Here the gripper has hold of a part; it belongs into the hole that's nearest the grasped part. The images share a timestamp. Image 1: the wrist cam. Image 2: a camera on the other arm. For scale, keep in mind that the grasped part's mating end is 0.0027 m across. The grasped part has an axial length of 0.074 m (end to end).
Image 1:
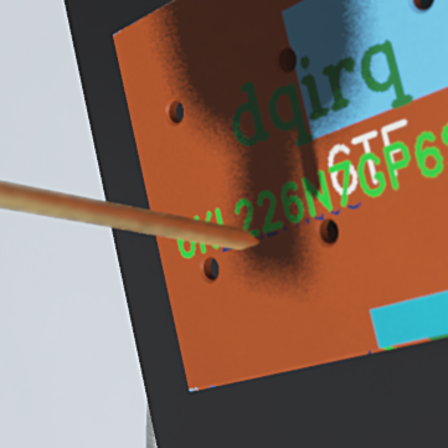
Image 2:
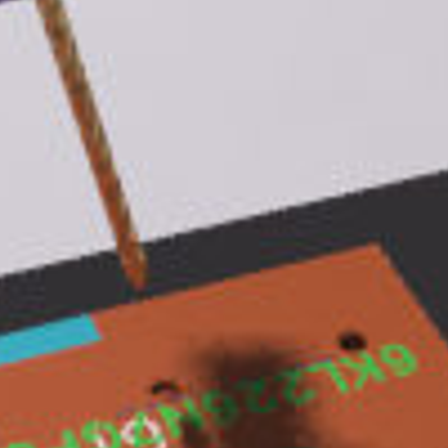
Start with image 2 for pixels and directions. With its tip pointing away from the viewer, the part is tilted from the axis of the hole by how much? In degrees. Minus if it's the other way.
12.2
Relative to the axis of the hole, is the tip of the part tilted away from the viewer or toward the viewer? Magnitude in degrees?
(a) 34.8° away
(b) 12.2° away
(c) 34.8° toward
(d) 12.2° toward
b
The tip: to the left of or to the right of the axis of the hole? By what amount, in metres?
0.0022 m left
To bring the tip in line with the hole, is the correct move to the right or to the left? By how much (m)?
0.0022 m right
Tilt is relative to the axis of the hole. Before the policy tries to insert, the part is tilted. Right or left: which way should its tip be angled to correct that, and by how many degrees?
Left, 10.1 degrees
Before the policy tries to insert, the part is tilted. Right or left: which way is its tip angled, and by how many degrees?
Right, 10.1 degrees
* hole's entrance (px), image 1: (326, 231)
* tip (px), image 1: (257, 242)
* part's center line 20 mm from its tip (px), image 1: (161, 224)
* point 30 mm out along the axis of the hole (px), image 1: (161, 252)
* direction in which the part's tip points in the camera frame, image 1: [0.60, 0.17, 0.78]
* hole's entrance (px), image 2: (165, 389)
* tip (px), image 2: (143, 290)
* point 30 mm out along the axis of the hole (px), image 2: (159, 190)
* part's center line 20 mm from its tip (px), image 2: (107, 180)
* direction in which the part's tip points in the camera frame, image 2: [0.12, 0.60, 0.79]
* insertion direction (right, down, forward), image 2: [-0.03, 0.77, 0.64]
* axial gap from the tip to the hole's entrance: 0.0157 m
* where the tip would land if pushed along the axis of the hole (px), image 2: (147, 391)
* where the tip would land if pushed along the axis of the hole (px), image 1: (339, 231)
